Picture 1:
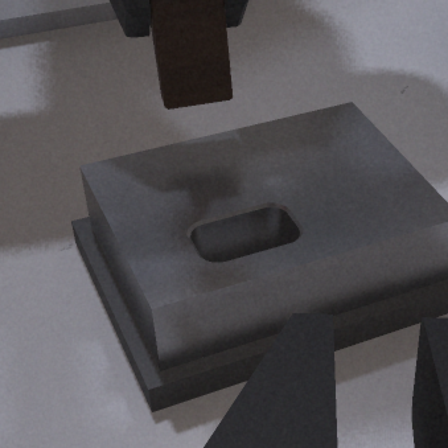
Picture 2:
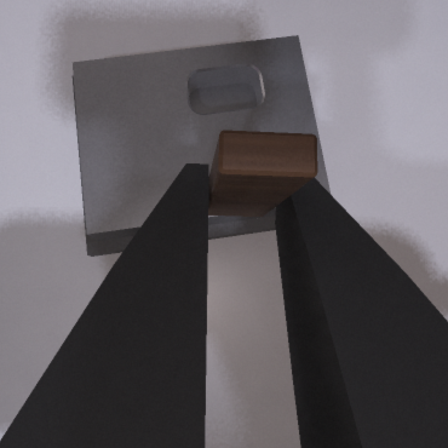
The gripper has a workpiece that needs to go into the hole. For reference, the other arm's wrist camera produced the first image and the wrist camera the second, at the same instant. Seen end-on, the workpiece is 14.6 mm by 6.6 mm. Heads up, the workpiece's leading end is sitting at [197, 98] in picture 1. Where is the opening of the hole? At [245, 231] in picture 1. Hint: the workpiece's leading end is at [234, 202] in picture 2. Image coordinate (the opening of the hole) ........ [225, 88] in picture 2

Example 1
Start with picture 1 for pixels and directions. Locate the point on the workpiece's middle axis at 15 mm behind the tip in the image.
[189, 32]
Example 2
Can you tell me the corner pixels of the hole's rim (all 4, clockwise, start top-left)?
[184, 226], [280, 201], [306, 236], [207, 264]
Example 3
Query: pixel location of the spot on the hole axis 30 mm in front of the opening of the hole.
[239, 96]
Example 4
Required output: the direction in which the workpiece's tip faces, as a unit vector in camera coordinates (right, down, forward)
[0.01, 0.75, 0.66]
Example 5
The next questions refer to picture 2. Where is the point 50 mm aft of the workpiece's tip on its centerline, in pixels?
[265, 157]
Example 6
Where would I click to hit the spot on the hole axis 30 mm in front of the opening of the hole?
[231, 37]
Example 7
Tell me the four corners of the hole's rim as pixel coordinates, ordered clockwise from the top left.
[185, 72], [257, 63], [265, 105], [191, 114]
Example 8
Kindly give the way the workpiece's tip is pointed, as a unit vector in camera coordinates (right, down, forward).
[-0.06, 0.22, 0.97]
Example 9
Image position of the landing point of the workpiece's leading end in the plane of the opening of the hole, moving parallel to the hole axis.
[232, 209]
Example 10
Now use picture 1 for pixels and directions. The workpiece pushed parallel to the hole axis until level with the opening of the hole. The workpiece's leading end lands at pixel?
[200, 140]
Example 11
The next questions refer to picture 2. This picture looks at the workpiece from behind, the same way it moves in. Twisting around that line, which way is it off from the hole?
Clockwise.
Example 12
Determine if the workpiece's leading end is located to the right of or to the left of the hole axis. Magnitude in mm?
right, 8.0 mm
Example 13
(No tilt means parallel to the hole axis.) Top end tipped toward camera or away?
toward
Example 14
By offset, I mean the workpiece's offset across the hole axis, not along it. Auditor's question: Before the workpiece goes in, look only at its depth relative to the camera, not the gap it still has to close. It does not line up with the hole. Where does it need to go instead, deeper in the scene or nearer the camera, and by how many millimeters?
Deeper in the scene, 33.1 mm
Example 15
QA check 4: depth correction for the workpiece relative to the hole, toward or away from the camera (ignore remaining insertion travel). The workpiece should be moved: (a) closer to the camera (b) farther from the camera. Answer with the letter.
b
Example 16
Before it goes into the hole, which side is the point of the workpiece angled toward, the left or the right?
It's angled toward the left.
